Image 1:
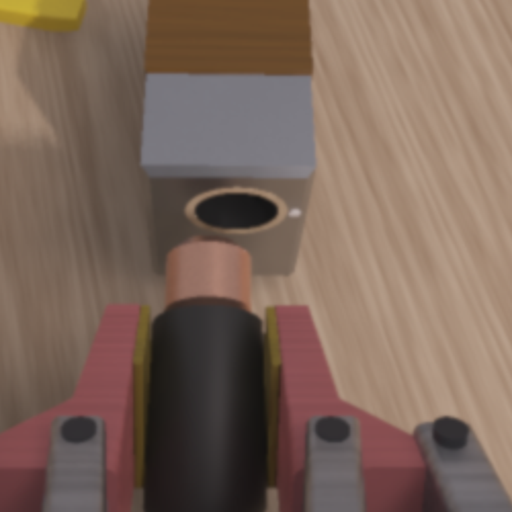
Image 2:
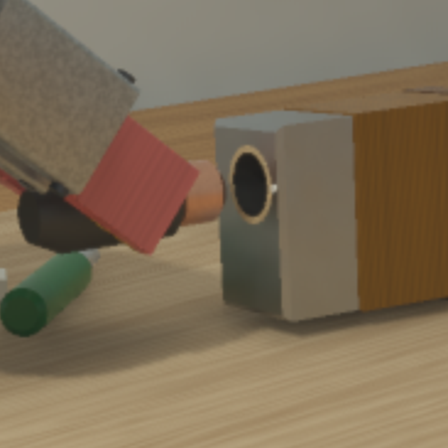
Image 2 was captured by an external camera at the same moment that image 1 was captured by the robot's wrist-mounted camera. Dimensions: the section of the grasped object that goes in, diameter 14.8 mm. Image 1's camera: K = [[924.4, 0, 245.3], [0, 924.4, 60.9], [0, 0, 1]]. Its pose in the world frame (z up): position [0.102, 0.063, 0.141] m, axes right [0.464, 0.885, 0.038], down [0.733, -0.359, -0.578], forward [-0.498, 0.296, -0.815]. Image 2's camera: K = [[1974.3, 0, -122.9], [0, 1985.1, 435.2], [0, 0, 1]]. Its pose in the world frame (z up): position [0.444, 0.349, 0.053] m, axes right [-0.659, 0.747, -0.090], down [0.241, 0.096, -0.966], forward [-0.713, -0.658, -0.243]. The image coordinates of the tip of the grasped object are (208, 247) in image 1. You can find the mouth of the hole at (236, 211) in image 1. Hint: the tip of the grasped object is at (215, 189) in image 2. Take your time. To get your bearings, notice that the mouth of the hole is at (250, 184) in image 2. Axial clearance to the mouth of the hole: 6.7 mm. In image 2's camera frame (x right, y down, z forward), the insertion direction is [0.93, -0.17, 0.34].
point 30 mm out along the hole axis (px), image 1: (237, 379)
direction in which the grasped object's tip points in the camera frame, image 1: [-0.01, -0.82, 0.58]
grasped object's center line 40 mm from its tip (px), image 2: (64, 212)
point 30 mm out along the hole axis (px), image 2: (138, 201)
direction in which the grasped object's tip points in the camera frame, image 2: [0.93, -0.17, 0.34]
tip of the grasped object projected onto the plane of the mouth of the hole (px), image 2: (239, 186)
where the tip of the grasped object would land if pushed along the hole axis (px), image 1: (209, 213)
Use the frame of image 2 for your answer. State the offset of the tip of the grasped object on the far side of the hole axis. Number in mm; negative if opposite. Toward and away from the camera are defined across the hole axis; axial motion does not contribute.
5.0
